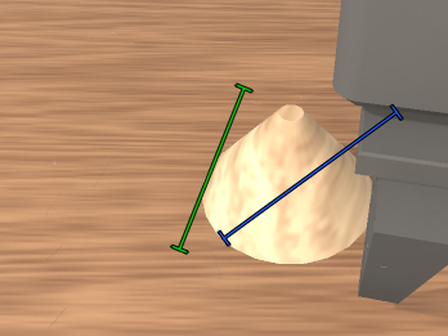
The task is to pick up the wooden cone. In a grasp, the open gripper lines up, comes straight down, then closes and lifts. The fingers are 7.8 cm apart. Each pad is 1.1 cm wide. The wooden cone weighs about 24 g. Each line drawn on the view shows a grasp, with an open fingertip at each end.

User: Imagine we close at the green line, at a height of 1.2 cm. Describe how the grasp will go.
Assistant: A finger catches its edge, and pushes it aside.
